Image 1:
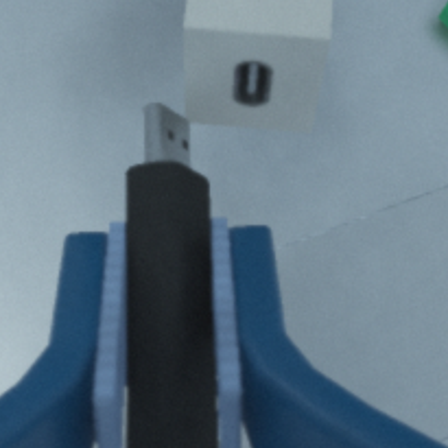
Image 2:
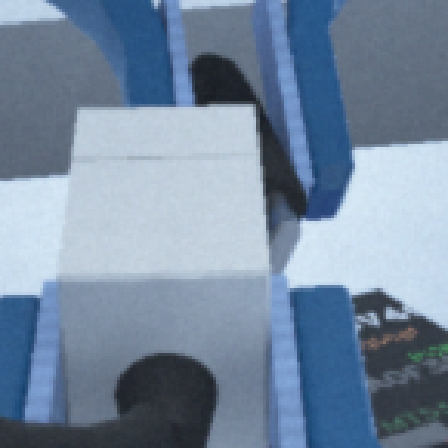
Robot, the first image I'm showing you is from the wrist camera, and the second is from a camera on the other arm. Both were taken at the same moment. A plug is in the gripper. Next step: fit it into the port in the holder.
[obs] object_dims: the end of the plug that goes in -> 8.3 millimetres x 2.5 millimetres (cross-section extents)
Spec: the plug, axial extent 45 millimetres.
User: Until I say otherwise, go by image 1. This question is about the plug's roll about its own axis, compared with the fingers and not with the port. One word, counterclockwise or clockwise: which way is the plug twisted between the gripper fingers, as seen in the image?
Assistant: counterclockwise
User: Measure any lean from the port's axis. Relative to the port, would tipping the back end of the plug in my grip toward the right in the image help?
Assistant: No
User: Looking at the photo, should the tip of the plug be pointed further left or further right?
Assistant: It should be pointed further right.
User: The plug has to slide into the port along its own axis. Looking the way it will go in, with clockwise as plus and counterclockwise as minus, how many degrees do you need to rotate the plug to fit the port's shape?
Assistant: +25°
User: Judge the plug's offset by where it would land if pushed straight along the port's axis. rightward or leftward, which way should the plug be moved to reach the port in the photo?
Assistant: rightward
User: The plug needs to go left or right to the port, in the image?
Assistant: Right
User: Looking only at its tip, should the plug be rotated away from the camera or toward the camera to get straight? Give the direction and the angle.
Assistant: Away from the camera, 8°
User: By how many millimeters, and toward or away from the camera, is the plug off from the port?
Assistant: 7 mm away from the camera.
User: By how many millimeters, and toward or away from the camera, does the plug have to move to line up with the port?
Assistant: 7 mm toward the camera.
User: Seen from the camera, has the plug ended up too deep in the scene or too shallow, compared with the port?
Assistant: Too deep
